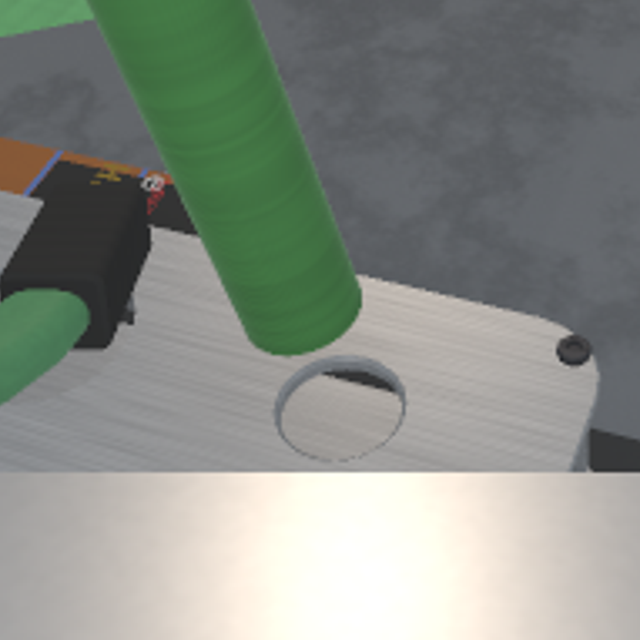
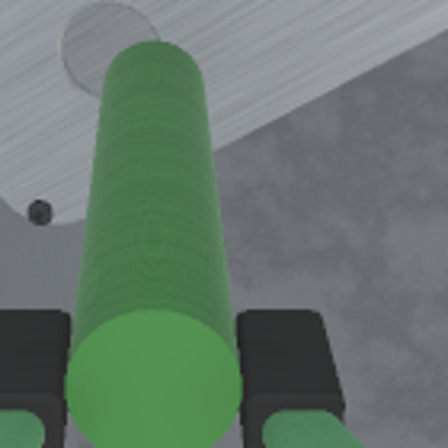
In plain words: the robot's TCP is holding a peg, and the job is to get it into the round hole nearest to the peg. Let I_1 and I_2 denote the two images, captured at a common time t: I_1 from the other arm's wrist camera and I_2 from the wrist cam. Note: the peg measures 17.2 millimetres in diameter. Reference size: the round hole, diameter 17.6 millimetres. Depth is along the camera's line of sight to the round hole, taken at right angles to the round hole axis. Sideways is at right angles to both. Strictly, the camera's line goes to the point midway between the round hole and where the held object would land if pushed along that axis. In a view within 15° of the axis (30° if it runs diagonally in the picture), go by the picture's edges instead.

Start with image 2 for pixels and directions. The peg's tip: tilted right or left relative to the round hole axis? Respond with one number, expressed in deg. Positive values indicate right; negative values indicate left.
-5
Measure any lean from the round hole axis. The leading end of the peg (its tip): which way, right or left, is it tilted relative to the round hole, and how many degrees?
Left, 5°
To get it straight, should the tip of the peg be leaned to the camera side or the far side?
Lean it 9° to the camera side.
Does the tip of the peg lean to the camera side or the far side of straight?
It leans to the far side, by 9°.
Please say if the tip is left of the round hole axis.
No
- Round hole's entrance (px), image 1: (340, 406)
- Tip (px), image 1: (303, 309)
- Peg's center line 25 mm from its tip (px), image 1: (246, 177)
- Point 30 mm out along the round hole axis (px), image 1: (314, 260)
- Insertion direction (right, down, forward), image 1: [0.05, 0.70, 0.71]
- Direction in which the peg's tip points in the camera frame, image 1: [0.21, 0.71, 0.68]
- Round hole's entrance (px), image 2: (110, 54)
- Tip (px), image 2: (153, 91)
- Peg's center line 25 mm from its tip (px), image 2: (153, 138)
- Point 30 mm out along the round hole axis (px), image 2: (80, 125)
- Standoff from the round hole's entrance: 11.6 mm
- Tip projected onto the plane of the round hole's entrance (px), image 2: (162, 66)
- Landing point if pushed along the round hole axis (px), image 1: (313, 362)
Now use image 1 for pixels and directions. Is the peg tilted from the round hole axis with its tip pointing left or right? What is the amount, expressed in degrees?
9 degrees right
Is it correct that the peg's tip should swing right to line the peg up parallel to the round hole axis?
No
